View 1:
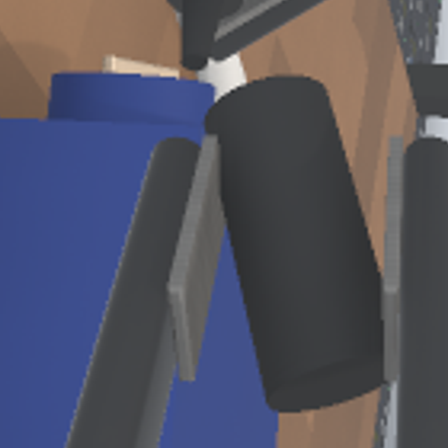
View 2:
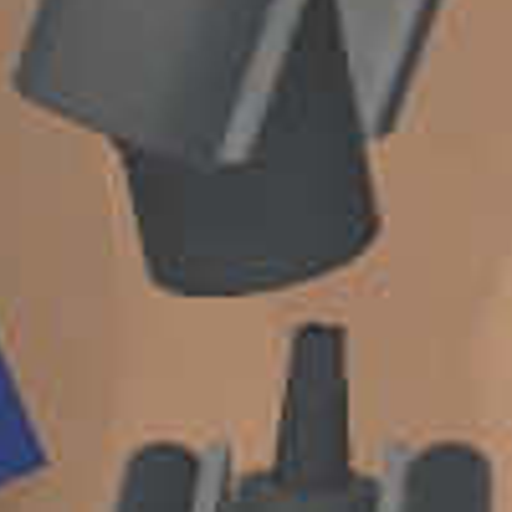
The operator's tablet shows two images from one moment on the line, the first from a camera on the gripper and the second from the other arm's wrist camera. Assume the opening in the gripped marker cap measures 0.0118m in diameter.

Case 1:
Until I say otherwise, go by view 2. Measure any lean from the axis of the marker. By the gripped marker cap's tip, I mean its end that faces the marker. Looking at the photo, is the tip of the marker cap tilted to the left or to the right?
To the right.
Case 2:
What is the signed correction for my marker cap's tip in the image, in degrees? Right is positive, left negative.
-14°
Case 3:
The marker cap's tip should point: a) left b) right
a
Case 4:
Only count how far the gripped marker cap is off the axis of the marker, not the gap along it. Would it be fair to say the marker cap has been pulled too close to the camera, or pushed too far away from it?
pulled
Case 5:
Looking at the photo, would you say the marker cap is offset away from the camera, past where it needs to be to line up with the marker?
No
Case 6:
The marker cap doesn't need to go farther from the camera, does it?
Yes, it does.
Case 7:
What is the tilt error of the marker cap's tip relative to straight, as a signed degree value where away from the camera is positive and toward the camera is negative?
+13°
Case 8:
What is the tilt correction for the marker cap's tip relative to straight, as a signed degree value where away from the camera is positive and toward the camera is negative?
-13°
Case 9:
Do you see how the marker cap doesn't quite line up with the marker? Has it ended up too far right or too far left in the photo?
It's ended up too far left.
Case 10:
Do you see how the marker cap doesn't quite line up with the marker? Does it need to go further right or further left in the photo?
It needs to go further right.
